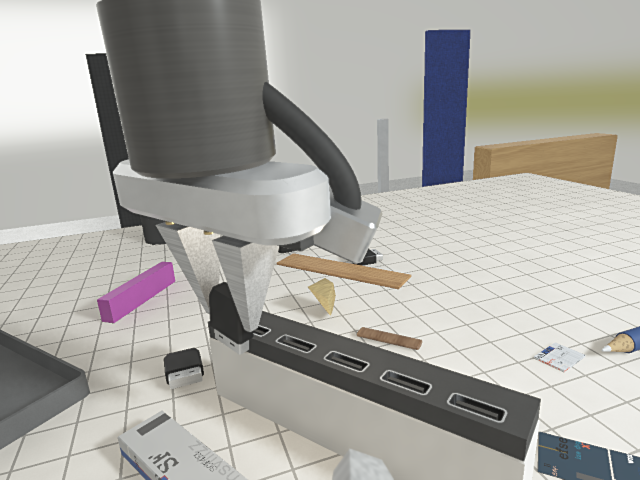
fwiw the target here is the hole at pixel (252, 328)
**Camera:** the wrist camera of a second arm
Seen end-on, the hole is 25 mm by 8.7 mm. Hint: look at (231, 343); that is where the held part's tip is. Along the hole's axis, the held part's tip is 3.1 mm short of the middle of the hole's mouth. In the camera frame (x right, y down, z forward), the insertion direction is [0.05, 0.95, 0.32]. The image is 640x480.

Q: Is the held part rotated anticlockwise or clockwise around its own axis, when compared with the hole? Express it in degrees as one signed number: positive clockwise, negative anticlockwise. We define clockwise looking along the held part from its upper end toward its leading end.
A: 4

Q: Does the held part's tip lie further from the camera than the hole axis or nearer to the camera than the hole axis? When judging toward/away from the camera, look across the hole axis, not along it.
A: nearer

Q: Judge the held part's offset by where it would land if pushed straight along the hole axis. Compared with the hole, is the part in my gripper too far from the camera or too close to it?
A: It's too close to the camera.

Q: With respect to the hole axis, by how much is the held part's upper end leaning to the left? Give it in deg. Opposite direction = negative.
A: -6

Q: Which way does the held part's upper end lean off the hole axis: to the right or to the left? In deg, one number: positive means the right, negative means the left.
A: 6

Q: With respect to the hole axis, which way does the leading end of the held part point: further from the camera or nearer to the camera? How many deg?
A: further, 8°

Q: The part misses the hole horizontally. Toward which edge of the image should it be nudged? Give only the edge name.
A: right

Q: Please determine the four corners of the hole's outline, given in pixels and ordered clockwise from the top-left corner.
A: (234, 326), (243, 320), (270, 330), (261, 336)

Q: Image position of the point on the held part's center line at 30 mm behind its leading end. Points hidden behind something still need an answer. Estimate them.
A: (231, 302)

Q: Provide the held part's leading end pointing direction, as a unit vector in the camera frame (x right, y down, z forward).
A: [-0.07, 0.90, 0.42]

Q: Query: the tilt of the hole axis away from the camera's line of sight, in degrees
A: 61°

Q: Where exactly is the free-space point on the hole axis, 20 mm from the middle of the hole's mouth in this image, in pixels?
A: (249, 301)

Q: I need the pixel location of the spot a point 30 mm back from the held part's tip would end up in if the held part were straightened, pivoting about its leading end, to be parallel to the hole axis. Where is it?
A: (225, 299)

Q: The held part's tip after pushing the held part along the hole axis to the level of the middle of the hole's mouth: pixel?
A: (232, 347)
